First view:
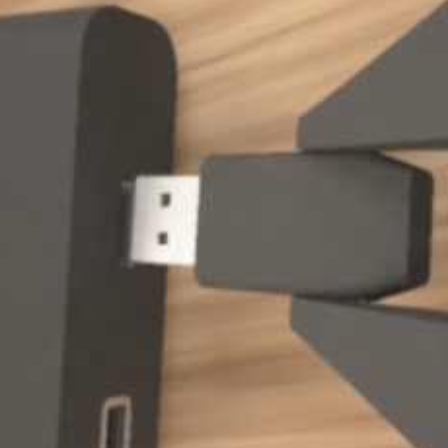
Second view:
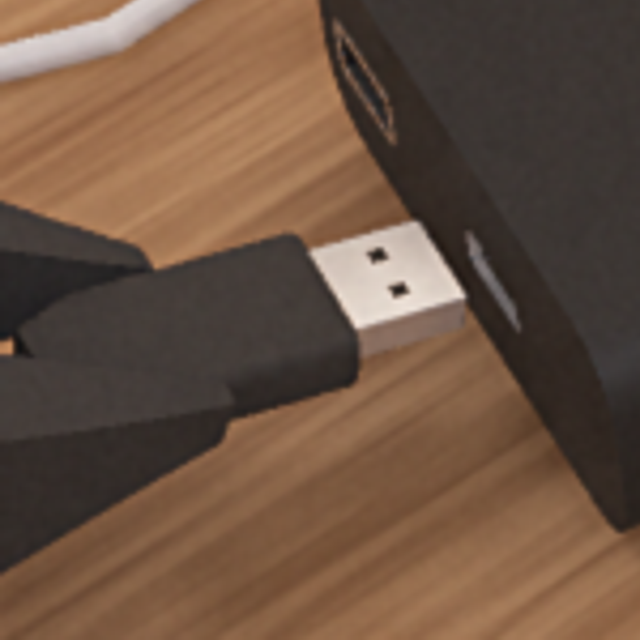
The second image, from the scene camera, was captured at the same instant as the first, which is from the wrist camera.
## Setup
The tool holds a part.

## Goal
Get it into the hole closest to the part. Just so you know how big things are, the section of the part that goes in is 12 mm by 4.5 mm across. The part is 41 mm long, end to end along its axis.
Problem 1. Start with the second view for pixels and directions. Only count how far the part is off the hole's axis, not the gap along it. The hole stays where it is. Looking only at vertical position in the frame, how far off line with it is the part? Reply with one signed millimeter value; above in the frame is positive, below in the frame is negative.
+2 mm

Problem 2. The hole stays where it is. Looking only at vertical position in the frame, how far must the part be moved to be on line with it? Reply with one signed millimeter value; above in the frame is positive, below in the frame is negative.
-2 mm

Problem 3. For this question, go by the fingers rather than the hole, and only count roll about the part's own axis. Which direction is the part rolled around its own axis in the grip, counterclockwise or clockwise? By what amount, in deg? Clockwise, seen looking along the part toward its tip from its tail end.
4 degrees clockwise

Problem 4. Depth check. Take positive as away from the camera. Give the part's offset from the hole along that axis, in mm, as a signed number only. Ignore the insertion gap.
-3

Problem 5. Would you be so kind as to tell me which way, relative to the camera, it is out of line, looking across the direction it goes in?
Toward the camera

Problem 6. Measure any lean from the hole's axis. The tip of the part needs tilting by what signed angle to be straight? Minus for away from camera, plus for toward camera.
+7°

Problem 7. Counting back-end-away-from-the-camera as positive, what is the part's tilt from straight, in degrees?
-7 degrees

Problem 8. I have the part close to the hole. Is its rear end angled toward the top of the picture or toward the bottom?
Top

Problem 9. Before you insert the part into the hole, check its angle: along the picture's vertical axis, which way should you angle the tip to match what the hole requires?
Up

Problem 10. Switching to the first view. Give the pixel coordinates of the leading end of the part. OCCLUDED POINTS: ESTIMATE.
[143, 220]

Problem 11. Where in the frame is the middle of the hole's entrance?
[127, 224]

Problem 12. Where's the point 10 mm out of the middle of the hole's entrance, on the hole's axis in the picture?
[187, 227]

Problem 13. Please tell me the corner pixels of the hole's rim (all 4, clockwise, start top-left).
[121, 182], [138, 184], [133, 265], [116, 265]

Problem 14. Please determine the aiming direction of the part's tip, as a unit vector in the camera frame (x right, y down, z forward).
[-0.66, 0.01, 0.75]

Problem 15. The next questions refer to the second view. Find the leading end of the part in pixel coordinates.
[441, 273]

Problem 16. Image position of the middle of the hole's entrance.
[492, 279]

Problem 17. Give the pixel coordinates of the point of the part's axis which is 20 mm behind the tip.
[248, 329]

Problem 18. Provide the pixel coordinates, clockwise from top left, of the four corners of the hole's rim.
[465, 225], [513, 300], [519, 333], [470, 258]

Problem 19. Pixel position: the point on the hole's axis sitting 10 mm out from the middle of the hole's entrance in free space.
[397, 316]

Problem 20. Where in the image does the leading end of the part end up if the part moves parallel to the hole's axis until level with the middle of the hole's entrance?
[490, 254]

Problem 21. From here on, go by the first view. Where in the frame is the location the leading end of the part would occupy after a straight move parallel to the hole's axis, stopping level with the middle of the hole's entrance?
[112, 218]
